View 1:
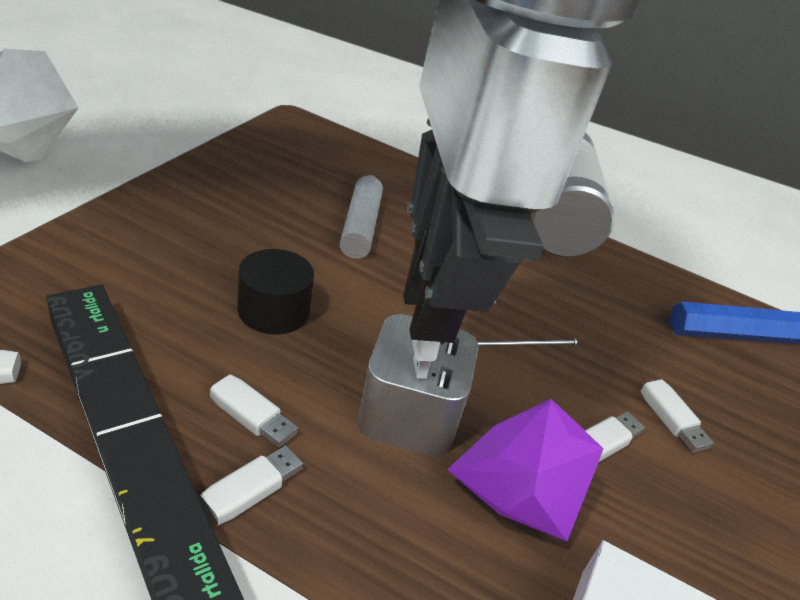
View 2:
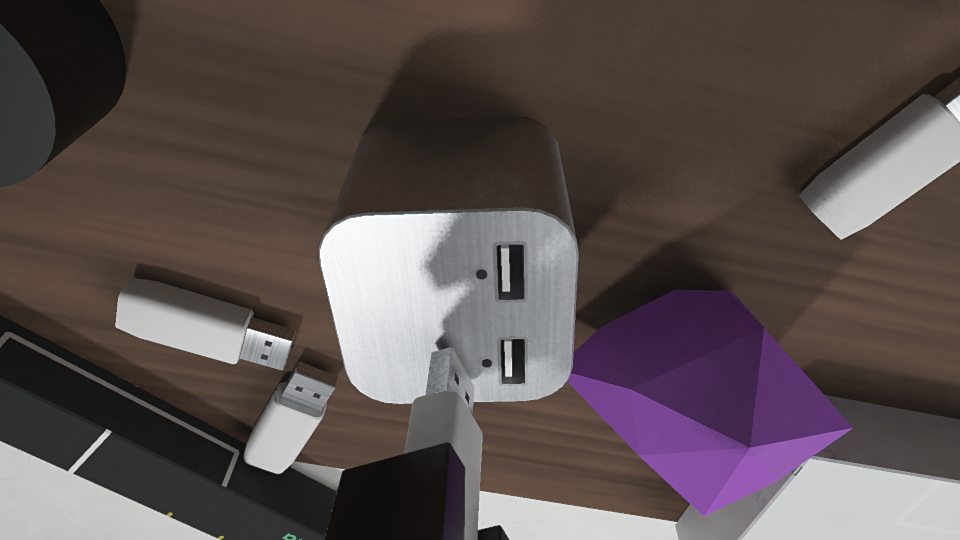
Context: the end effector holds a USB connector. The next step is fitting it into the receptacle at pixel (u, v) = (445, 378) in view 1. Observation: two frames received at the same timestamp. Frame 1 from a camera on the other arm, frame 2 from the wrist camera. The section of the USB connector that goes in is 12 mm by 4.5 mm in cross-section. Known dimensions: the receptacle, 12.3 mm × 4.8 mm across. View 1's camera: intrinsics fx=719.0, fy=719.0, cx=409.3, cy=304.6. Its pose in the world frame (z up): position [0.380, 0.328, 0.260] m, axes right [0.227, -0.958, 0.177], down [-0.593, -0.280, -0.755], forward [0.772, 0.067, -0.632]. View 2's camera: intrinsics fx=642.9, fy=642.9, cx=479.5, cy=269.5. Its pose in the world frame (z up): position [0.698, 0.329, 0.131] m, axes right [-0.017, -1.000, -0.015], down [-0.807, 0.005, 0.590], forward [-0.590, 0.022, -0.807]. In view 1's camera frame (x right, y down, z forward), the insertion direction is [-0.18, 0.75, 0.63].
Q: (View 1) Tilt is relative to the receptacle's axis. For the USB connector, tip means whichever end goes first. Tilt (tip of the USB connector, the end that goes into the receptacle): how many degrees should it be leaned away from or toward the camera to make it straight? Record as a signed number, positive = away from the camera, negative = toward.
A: -2°
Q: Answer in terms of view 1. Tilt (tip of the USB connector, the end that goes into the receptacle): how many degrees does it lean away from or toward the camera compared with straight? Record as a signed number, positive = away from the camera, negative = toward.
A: 2°
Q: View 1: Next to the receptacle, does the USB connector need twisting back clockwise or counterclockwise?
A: clockwise
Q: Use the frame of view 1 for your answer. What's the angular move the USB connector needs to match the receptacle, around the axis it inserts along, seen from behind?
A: 18 degrees clockwise
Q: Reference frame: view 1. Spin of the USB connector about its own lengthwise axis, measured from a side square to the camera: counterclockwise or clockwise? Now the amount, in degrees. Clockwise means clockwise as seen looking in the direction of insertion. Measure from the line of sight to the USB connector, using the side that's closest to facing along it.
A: 16° counterclockwise
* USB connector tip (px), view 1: (419, 368)
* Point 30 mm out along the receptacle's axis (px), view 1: (460, 328)
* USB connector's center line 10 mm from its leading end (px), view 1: (423, 352)
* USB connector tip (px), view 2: (453, 369)
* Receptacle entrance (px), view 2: (513, 362)
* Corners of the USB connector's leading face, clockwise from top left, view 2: (430, 351), (452, 346), (475, 386), (454, 391)
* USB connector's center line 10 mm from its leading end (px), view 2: (449, 408)
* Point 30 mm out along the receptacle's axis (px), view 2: (518, 493)
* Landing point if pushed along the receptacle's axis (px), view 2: (453, 363)
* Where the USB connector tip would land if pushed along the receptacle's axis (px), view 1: (419, 371)
